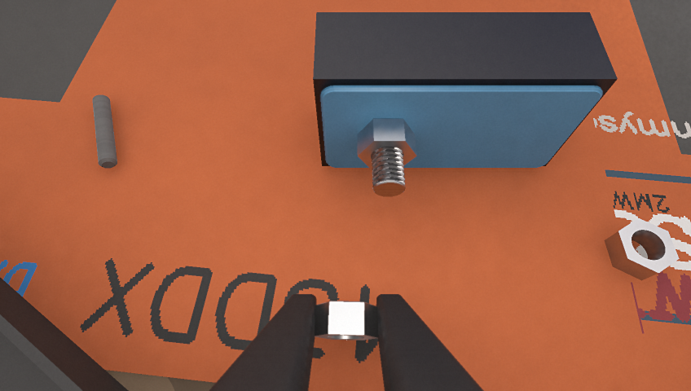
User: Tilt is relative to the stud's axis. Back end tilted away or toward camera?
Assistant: away

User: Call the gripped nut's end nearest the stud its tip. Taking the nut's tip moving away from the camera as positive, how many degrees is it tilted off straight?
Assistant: -3°

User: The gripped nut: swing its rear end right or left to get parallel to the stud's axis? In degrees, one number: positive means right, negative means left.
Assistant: 2

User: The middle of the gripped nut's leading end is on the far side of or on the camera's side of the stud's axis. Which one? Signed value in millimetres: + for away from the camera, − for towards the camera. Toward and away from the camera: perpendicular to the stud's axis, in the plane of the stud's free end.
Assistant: 10.7

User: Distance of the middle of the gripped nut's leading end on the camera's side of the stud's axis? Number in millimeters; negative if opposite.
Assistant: -10.7

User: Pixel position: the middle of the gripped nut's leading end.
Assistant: (346, 305)

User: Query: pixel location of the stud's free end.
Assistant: (389, 189)

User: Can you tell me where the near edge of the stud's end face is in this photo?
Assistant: (389, 181)

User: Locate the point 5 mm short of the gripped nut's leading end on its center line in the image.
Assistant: (346, 324)

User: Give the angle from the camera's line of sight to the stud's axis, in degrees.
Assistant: 62 deg

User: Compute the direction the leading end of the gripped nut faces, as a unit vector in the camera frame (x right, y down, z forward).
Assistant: [0.02, -0.91, 0.42]

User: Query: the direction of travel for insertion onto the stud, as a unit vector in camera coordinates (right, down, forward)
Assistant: [0.00, -0.88, 0.47]

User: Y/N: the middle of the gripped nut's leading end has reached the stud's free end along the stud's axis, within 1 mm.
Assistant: No

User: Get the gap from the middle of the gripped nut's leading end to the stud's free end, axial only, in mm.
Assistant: 31.6 mm

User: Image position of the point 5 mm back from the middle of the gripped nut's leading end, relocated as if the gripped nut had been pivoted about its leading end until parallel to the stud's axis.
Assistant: (346, 323)

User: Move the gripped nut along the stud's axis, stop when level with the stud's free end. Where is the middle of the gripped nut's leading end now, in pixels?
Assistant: (346, 206)
